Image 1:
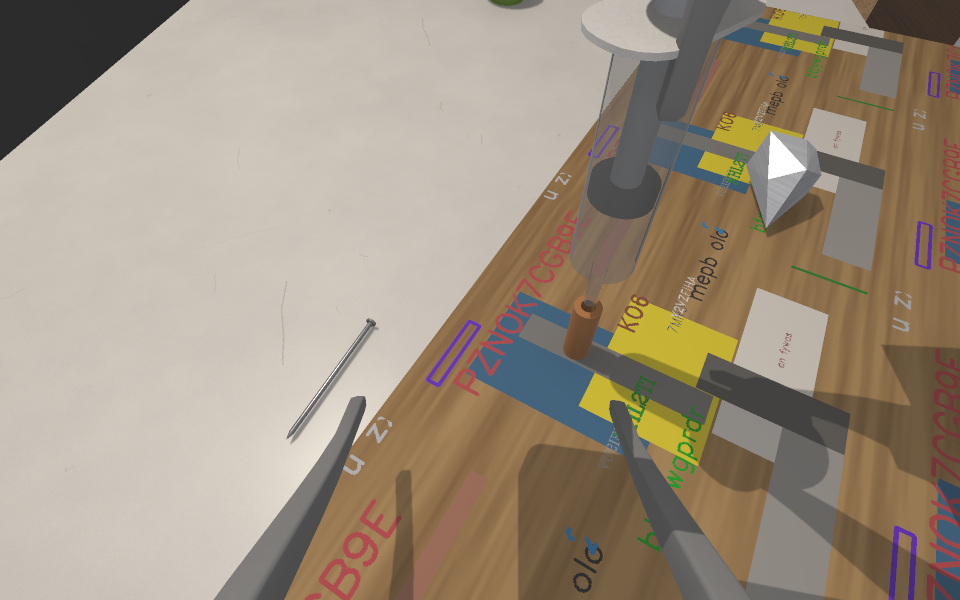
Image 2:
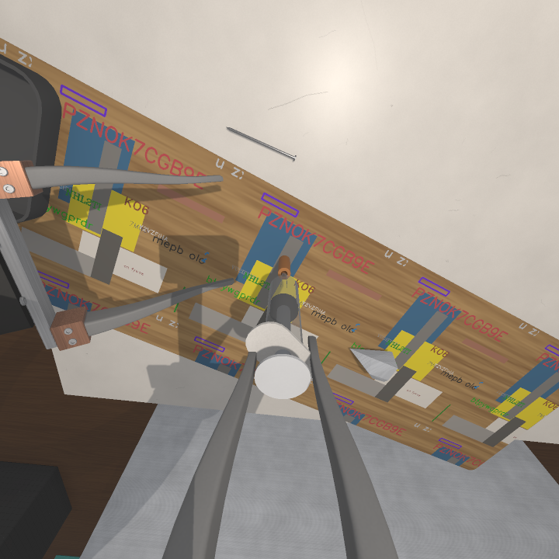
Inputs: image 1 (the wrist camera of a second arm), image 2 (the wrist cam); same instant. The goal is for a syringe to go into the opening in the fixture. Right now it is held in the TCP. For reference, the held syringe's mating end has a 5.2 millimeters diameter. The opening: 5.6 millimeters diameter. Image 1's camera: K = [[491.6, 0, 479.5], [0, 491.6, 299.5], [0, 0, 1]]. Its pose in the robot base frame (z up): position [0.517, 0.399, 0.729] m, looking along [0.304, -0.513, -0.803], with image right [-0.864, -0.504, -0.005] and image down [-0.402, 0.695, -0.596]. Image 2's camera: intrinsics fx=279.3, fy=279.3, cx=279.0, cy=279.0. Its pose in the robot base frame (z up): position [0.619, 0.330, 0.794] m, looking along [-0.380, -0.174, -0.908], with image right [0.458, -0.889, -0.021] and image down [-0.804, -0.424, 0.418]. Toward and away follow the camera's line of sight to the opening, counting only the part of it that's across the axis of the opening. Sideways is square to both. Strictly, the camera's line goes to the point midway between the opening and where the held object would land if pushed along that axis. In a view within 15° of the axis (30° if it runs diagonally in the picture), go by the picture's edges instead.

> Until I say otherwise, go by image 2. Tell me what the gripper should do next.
It's lined up and straight, so guide it straight in.

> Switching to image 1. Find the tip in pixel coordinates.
[589, 302]

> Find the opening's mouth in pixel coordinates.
[588, 306]

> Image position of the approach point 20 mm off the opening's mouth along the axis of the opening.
[598, 271]

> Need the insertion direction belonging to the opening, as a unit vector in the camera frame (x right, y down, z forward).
[0.01, 0.60, 0.80]

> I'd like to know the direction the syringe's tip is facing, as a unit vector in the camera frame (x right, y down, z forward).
[0.01, 0.60, 0.80]

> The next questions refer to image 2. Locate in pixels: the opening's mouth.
[284, 273]

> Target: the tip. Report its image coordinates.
[284, 275]

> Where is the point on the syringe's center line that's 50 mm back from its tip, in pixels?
[283, 305]

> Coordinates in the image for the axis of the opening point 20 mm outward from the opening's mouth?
[284, 284]

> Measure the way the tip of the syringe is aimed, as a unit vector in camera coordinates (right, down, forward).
[0.02, -0.42, 0.91]

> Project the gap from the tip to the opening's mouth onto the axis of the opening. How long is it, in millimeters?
2.5 mm

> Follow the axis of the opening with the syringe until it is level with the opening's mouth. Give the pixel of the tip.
[284, 273]

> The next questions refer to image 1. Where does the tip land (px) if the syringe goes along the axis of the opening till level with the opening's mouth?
[588, 306]
